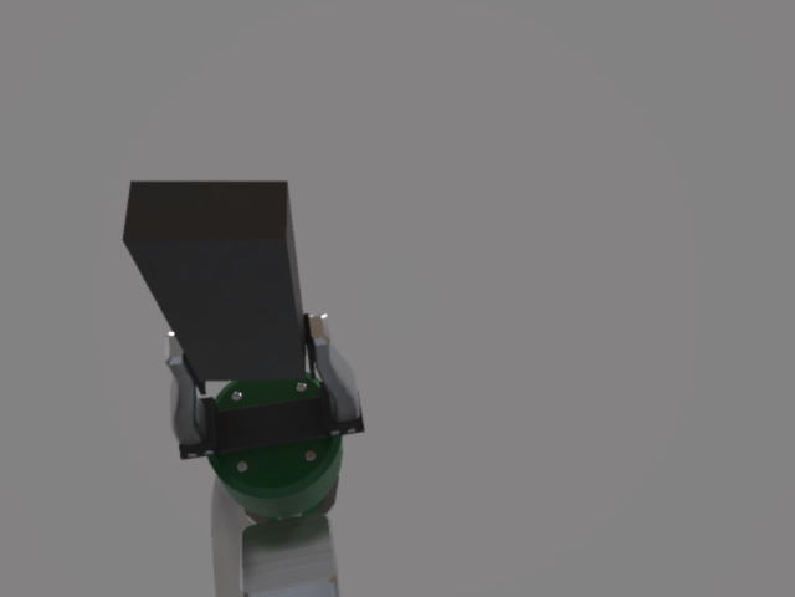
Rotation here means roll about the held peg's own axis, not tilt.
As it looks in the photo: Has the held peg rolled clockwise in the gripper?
yes
